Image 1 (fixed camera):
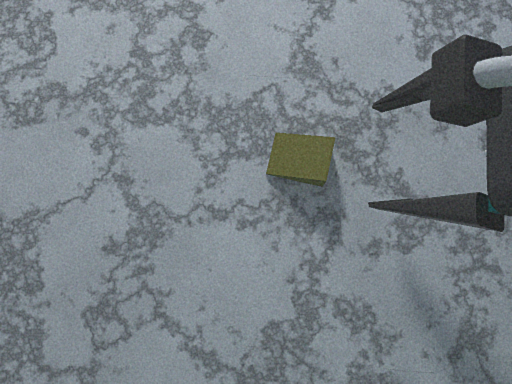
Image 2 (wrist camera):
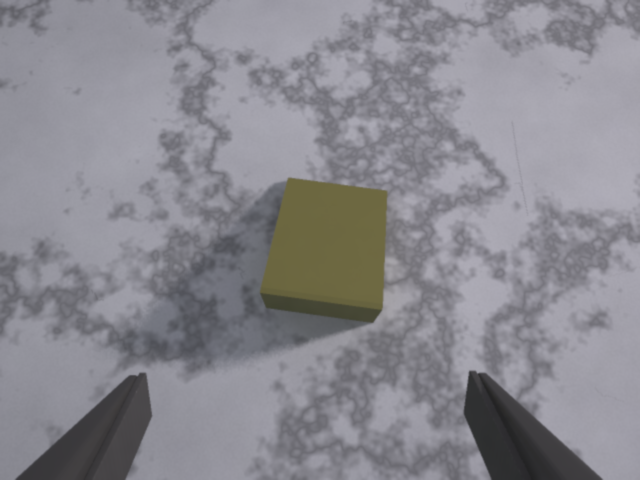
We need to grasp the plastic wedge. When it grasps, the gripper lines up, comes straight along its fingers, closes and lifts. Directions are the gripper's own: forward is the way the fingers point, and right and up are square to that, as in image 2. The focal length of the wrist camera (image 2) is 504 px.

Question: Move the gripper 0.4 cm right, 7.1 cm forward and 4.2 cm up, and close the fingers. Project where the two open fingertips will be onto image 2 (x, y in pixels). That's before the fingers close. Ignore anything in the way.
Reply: (209, 164) and (432, 164)

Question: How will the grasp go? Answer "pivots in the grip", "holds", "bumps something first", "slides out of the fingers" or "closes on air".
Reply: closes on air

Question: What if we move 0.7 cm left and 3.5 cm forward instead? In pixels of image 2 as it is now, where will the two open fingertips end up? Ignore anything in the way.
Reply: (161, 321) and (412, 319)
